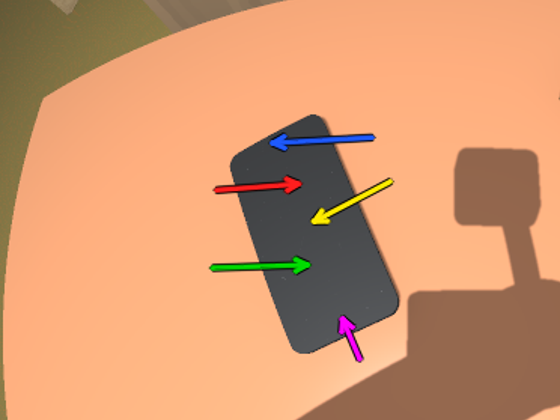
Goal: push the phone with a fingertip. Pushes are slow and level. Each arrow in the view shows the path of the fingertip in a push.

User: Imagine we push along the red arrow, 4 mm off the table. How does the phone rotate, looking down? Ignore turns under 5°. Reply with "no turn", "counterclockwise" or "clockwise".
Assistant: clockwise

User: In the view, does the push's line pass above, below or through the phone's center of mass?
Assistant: Above it

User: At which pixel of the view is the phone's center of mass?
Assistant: (305, 226)

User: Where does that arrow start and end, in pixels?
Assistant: From (216, 190) to (298, 184)
